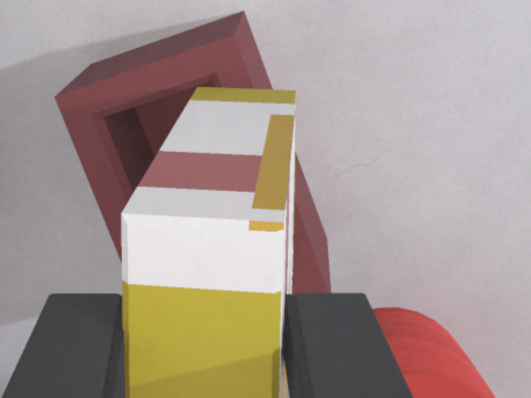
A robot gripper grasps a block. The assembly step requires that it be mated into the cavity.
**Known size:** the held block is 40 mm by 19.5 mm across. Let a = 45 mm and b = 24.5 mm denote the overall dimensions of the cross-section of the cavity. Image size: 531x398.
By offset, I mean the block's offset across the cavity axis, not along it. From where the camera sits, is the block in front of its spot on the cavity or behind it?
in front

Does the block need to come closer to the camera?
No.

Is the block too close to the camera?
Yes.

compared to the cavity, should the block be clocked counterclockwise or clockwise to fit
counterclockwise

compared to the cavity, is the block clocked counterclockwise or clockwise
clockwise

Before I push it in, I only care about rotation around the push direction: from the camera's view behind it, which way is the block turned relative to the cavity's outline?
Clockwise

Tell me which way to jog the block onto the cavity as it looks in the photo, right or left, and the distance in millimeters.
Left, 9.5 millimeters
